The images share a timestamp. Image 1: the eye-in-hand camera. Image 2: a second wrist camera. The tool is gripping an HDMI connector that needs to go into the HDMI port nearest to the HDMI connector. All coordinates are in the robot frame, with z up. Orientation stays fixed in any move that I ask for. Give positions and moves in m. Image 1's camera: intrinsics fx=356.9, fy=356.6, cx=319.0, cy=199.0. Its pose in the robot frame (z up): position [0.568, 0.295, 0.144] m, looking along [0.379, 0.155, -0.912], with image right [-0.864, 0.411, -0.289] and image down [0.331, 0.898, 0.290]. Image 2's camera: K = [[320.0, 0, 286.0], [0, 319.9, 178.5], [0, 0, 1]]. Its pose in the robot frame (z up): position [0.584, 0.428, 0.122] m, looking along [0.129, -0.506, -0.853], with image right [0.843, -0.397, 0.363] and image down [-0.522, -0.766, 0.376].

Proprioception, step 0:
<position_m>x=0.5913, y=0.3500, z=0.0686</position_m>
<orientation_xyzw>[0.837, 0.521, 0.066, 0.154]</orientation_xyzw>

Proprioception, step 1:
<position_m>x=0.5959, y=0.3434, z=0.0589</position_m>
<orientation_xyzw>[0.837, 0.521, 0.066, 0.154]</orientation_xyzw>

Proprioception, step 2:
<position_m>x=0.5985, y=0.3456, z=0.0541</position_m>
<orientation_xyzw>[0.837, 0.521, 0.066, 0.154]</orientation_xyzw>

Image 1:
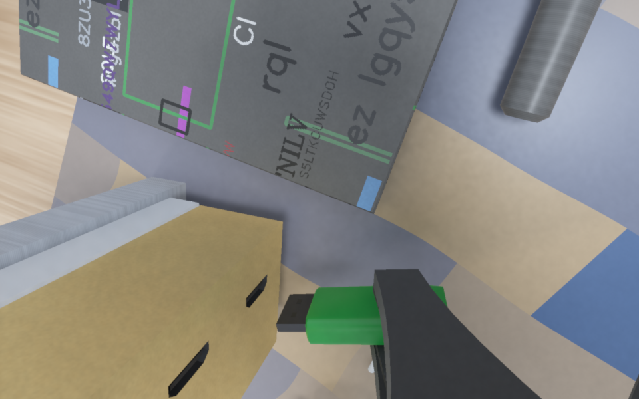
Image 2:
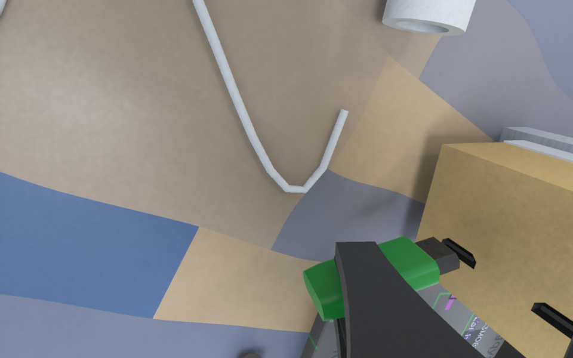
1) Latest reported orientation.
[0.837, 0.521, 0.066, 0.154]
